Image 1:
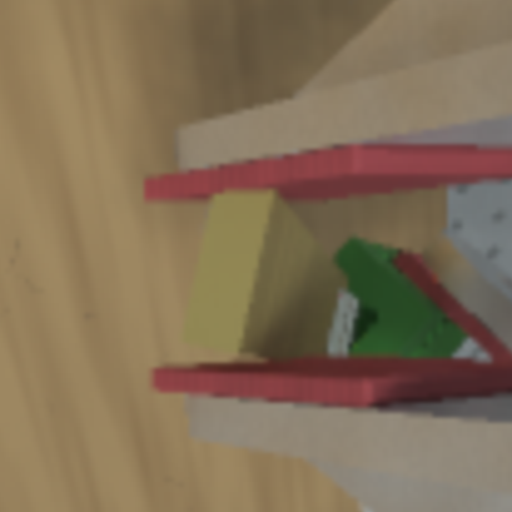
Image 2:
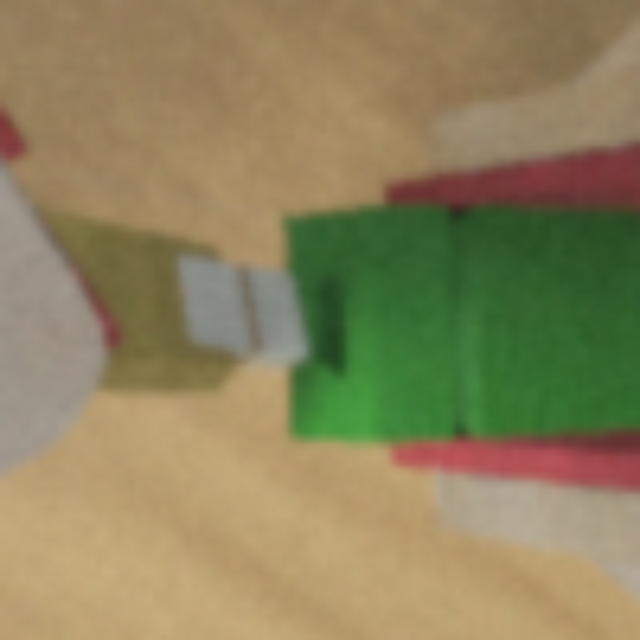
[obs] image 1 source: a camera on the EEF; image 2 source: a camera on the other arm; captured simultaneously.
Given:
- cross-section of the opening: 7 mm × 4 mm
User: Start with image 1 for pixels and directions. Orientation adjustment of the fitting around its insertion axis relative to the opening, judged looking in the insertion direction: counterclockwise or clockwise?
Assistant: clockwise
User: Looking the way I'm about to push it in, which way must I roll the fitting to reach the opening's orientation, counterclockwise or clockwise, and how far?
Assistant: Clockwise, 32.6°.
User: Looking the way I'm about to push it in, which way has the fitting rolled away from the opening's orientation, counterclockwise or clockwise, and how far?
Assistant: Counterclockwise, 32.6°.
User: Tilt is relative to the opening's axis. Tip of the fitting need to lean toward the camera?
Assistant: Yes
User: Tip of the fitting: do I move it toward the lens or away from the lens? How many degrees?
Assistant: Toward the lens, 4.6°
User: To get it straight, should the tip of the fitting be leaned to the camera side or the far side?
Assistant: Lean it 4.6° to the camera side.
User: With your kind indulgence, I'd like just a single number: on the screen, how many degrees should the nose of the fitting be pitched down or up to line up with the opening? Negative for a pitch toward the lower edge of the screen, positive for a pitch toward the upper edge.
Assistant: +6.3°
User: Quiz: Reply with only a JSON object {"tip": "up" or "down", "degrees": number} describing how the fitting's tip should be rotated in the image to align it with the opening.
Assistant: {"tip": "up", "degrees": 6.3}
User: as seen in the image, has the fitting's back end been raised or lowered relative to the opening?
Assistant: it's been raised.
